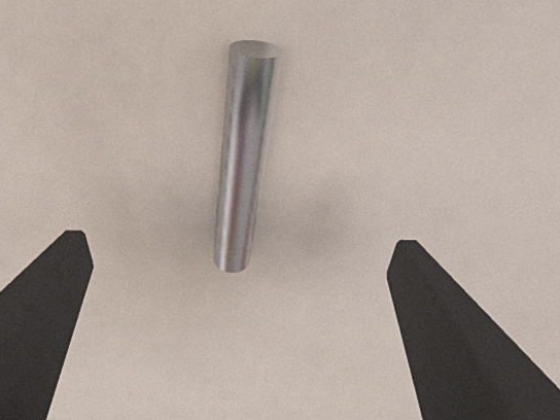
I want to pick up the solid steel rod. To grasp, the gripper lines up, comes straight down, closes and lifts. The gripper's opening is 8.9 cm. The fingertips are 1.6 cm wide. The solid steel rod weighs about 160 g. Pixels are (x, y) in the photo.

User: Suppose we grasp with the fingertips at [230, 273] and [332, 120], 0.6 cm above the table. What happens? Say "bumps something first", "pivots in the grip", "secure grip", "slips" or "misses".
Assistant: slips
